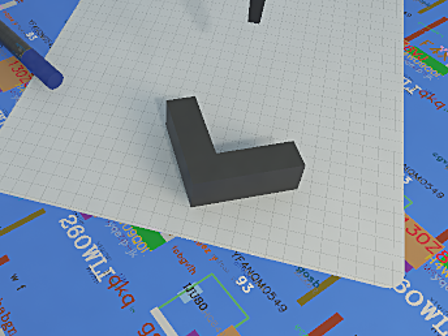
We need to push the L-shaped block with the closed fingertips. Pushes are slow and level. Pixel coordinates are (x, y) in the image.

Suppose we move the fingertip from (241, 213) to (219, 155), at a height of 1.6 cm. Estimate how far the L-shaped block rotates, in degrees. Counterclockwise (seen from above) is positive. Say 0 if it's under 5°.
0
